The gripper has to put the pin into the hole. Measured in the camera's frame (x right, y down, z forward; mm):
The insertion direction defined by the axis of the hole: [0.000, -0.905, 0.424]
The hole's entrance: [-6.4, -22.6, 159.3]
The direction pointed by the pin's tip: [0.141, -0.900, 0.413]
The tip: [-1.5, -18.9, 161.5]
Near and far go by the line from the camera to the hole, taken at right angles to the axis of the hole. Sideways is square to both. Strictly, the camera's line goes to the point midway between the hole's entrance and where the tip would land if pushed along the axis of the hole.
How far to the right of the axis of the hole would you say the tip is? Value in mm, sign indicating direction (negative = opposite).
5.0
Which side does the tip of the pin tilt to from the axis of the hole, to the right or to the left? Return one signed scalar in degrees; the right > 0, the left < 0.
8
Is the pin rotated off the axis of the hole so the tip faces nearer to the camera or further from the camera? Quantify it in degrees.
Nearer, 1 degree
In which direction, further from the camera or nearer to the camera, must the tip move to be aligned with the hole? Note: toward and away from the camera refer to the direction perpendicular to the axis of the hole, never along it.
Nearer
